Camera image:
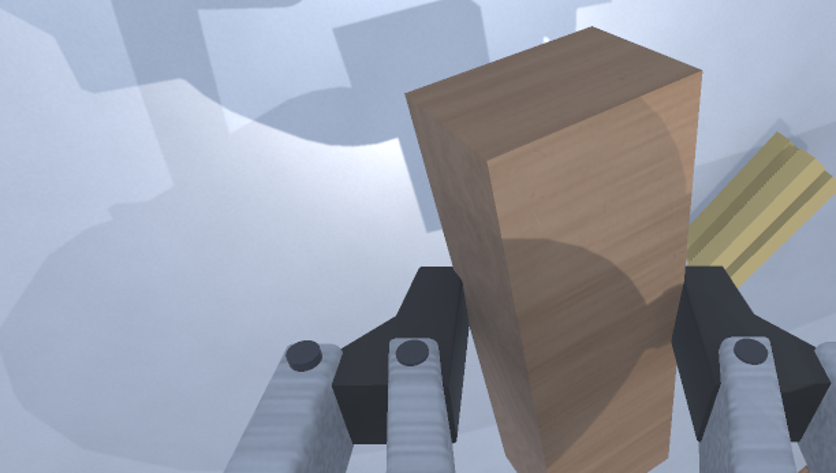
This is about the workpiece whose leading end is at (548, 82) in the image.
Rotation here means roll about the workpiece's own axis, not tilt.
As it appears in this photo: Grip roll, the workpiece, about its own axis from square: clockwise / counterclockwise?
counterclockwise
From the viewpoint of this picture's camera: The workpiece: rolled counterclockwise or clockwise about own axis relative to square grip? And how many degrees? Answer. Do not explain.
counterclockwise, 32 degrees
